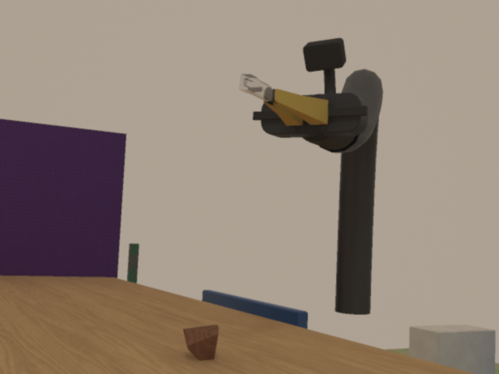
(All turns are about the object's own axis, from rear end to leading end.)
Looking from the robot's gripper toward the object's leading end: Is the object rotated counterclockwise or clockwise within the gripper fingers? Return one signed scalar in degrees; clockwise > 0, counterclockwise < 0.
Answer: -5
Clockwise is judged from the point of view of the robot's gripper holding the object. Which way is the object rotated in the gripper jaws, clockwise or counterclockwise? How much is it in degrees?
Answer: Counterclockwise, 5°
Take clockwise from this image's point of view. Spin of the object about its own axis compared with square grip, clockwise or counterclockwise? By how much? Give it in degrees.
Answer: Clockwise, 5°
